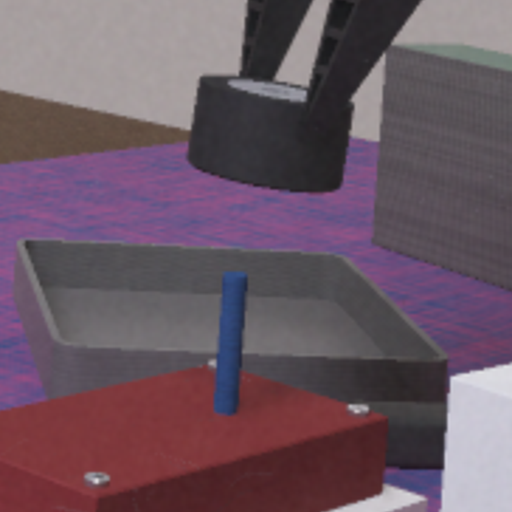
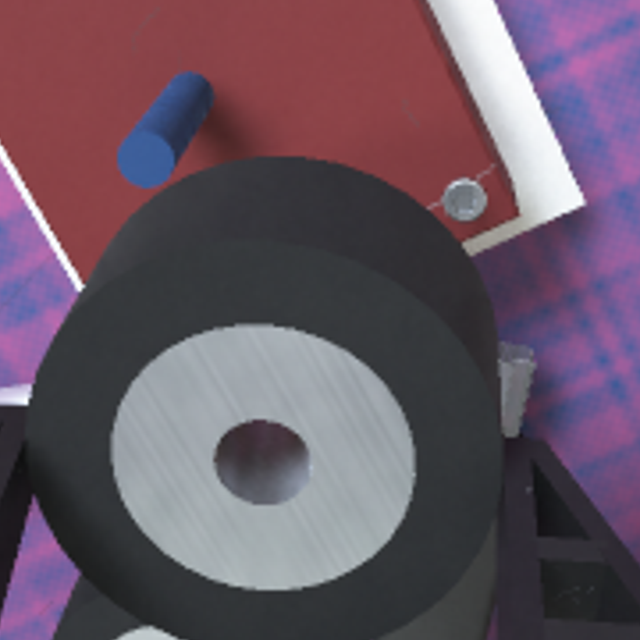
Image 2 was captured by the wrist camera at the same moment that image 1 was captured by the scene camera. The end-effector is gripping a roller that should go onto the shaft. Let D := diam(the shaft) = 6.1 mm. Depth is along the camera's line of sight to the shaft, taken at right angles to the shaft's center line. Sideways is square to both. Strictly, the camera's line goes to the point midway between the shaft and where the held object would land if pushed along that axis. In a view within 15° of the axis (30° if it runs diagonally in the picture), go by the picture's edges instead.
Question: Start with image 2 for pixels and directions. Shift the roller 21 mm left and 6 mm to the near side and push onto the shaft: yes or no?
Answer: No. Swing the roller's rear end 5 degrees to the near side, pivoting on its leading end. Then make that move, and guide it straight on.
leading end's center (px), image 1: (263, 174)
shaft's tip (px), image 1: (235, 273)
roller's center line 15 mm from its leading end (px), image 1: (272, 115)
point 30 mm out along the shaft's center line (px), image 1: (244, 151)
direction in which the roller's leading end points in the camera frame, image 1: [-0.16, 0.99, -0.01]
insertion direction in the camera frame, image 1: [-0.08, 1.00, -0.01]
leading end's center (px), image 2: (290, 351)
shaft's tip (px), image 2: (145, 160)
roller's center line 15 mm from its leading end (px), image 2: (272, 426)
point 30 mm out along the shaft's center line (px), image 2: (87, 243)
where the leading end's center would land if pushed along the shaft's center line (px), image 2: (306, 281)
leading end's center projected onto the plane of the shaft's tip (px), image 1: (257, 257)
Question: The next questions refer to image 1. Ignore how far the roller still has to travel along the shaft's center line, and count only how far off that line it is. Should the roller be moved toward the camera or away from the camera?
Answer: toward the camera
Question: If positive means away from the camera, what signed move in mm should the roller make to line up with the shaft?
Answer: -21 mm
